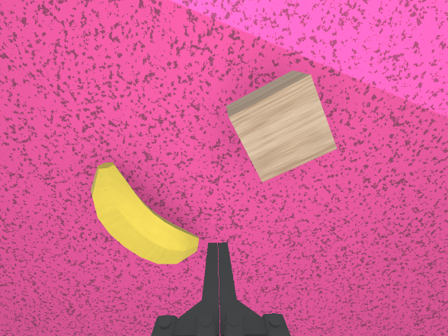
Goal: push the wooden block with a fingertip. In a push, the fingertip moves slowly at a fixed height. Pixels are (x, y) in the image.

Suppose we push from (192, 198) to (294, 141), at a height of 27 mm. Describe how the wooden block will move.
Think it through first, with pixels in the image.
In the image, it goes mostly right.
The center of mass is at (277, 125). Projected to the push's height, it's at (281, 130).
The push's line passes below the center of mass.
Pushing right, below the center of mass, turns it counterclockwise.
Answer: It slides, and turns counterclockwise by about 25° (seen from above).
